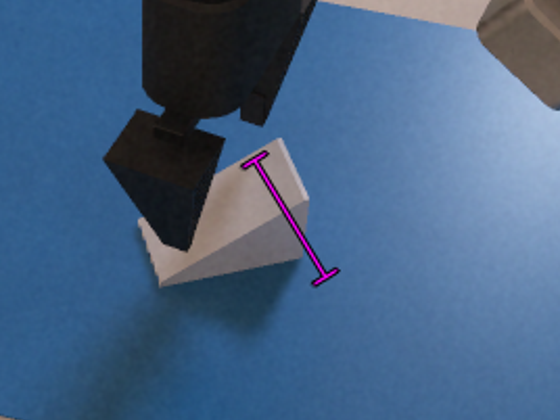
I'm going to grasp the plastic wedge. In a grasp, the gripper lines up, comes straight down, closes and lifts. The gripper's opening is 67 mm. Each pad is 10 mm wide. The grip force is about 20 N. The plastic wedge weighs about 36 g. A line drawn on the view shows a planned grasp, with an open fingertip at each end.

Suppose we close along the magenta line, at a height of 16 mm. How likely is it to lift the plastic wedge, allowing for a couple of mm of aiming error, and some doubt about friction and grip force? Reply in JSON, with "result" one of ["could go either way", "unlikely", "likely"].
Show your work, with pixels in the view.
Open fingertips: (254, 160) and (325, 277)
Way in: clear.
The fingers overlap it by 18 mm from their tips.
Width at the pads: 35 mm
Once gripped, the pads press on it about 5° from head-on.
Weight: about 36 g
Center of mass: (240, 217), 18 mm horizontally from the middle of where it's gripped
The pads can hold that.
Answer: {"result": "likely"}
